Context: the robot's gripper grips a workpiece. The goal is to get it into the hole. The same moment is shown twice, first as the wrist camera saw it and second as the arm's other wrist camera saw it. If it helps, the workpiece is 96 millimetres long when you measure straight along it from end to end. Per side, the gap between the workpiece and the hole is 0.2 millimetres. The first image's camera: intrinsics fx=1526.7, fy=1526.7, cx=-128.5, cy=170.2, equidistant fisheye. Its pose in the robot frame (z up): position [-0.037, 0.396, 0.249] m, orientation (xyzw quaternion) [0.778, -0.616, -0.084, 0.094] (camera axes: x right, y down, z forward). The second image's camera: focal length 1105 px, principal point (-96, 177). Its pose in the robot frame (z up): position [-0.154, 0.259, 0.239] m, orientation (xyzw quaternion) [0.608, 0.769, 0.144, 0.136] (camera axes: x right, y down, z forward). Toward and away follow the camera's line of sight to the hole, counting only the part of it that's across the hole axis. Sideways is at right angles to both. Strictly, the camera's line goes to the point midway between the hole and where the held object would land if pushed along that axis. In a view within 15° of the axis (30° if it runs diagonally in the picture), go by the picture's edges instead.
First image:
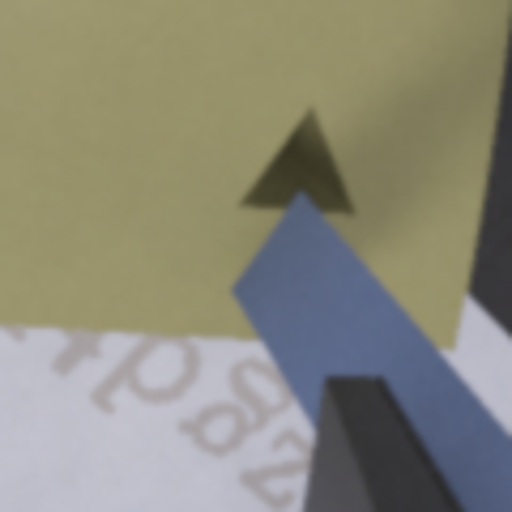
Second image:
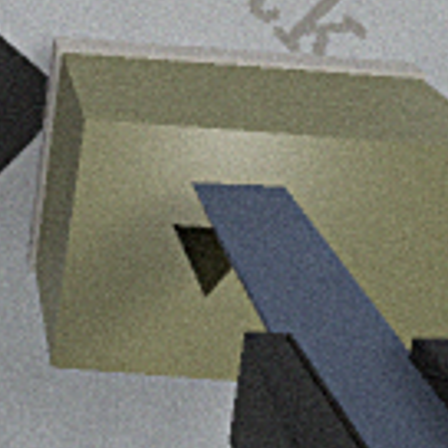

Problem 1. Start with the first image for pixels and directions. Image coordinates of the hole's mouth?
(302, 175)
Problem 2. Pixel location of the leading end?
(292, 258)
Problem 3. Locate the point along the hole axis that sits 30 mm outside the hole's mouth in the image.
(365, 239)
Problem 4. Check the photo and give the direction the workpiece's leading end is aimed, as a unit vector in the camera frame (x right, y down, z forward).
[0.01, -0.27, 0.96]
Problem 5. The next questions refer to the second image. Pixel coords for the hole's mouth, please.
(214, 251)
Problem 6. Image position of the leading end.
(233, 208)
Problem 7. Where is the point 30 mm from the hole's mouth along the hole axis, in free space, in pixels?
(255, 334)
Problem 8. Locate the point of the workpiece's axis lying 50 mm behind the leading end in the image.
(319, 348)
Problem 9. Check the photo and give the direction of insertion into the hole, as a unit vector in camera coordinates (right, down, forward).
[0.03, -0.39, 0.92]
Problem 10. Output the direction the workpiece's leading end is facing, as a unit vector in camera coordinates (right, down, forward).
[0.04, -0.36, 0.93]
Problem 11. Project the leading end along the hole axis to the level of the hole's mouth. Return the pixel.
(228, 200)
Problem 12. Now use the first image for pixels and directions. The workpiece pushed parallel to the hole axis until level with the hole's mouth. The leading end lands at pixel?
(285, 249)
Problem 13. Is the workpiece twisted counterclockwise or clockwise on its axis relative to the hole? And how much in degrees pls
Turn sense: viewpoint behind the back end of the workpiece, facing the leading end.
Counterclockwise, 2°
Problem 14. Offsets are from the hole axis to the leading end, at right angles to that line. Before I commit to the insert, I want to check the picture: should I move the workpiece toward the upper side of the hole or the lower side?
Move it toward the upper side in the picture.
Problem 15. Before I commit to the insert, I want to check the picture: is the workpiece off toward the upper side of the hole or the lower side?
It's off toward the lower side in the picture.
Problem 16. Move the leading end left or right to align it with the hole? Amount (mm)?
Right, 1.6 mm
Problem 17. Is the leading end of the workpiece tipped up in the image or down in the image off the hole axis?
Up
